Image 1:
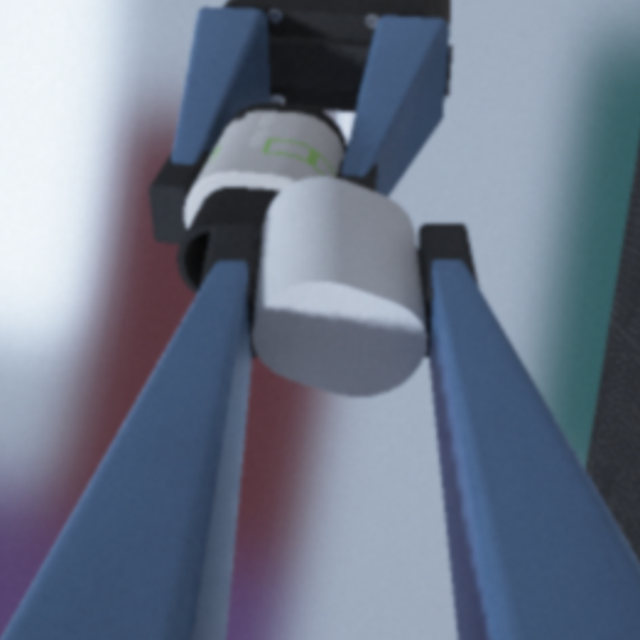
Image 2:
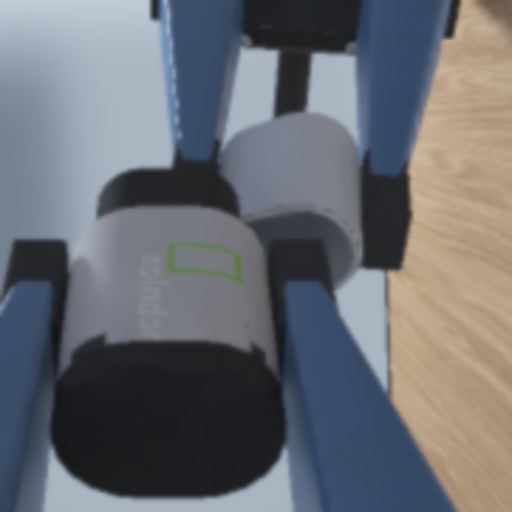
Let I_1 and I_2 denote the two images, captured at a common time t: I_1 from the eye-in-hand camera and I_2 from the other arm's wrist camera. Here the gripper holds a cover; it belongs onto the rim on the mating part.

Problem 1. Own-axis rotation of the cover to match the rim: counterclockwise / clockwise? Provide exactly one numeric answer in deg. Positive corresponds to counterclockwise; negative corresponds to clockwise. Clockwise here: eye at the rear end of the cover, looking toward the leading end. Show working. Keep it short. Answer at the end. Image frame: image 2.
Across its leading end, its midline runs from [211, 275] to [357, 239]
Matched to the rim, that would run from [205, 251] to [360, 264]
So it's rolled about 24° clockwise
Answer: +24

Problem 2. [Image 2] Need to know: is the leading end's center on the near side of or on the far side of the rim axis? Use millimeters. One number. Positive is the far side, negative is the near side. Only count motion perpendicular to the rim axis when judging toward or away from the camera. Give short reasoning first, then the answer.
Leading end at [282, 257], rim at [168, 213]
Gap along the axis ≈ 2.7 mm
Pushed straight on, it lands at [283, 265]
Its miss has a component of 61.3 px to the far side
Scale that way ≈ 4.02 px/mm
Offset = 61.3 / 4.02 = 15.2 mm
Answer: +15.2

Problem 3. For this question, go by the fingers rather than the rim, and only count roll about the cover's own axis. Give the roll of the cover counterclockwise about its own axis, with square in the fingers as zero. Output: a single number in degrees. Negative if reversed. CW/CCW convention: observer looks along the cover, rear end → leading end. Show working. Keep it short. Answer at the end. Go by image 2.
Across its leading end, its midline runs from [211, 275] to [357, 239]
Square in the fingers, that would run from [205, 251] to [360, 264]
So it's rolled about 25° clockwise
Answer: -25

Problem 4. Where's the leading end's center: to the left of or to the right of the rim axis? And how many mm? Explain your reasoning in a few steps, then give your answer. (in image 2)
Leading end at [282, 257], rim at [168, 213]
Gap along the axis ≈ 2.7 mm
Pushed straight on, it lands at [283, 265]
Its miss has a component of 110.4 px right
Scale that way ≈ 4.98 px/mm
Offset = 110.4 / 4.98 = 22.2 mm
Answer: Right, 22.2 mm

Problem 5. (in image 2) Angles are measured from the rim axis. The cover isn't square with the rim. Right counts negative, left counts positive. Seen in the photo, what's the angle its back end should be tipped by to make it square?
8°

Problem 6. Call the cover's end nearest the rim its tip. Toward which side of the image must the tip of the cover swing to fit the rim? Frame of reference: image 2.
Right

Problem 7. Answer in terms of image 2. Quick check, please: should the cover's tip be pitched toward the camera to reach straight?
Yes

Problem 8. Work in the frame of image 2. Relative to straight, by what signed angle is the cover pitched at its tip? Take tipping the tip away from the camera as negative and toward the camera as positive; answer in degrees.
-4°
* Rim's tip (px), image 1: [237, 267]
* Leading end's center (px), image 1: [339, 232]
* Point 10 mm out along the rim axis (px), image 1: [227, 292]
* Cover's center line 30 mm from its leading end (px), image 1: [340, 326]
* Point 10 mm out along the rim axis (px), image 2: [168, 186]
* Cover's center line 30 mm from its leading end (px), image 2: [288, 173]
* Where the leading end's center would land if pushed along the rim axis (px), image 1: [341, 226]
